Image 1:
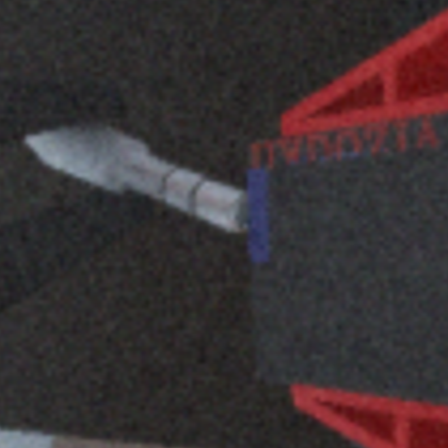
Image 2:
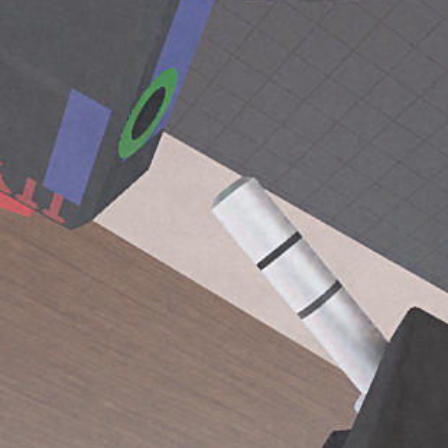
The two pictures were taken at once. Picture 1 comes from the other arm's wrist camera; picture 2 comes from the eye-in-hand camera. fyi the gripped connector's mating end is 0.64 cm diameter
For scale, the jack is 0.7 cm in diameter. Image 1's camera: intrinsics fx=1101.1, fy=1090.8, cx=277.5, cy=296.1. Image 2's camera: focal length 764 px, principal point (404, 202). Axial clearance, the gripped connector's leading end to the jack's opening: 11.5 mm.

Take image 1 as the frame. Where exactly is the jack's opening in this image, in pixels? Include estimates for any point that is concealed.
(285, 240)
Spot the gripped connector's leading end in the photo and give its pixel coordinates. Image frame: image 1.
(245, 214)
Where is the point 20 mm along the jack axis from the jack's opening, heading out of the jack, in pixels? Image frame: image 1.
(213, 242)
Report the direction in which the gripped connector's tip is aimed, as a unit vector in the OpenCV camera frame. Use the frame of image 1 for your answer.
[0.70, 0.33, -0.63]
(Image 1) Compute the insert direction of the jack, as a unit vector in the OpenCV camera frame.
[0.59, 0.02, -0.81]
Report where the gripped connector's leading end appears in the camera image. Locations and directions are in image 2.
(228, 188)
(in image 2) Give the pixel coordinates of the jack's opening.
(148, 113)
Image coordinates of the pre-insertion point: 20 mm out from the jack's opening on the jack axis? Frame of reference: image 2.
(303, 200)
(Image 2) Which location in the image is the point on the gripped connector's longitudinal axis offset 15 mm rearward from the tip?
(308, 286)
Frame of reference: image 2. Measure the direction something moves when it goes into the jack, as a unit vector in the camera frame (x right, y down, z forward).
[-0.87, -0.49, -0.07]
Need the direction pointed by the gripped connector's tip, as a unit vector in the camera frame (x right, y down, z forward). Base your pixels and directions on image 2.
[-0.62, -0.78, -0.07]
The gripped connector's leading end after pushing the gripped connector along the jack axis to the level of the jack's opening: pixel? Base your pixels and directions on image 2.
(141, 139)
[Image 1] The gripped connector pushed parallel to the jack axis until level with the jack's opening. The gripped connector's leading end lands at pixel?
(288, 211)
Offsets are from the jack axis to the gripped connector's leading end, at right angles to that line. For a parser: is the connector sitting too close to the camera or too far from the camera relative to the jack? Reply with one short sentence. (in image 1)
It is too far from the camera.
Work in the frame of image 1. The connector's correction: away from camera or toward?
Toward the camera.
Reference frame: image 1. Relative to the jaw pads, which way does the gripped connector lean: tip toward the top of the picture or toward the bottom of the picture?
down
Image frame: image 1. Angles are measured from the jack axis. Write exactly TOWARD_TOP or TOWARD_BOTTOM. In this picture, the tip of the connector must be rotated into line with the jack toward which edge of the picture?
TOWARD_TOP
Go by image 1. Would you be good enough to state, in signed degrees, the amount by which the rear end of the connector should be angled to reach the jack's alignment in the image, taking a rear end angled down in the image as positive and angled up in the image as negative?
+19°
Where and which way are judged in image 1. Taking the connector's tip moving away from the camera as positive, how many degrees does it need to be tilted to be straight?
-11°
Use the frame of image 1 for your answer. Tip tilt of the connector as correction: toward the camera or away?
As correction, the tip should be tilted 11° toward the camera.
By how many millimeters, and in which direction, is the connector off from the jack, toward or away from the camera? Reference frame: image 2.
3 mm away from the camera
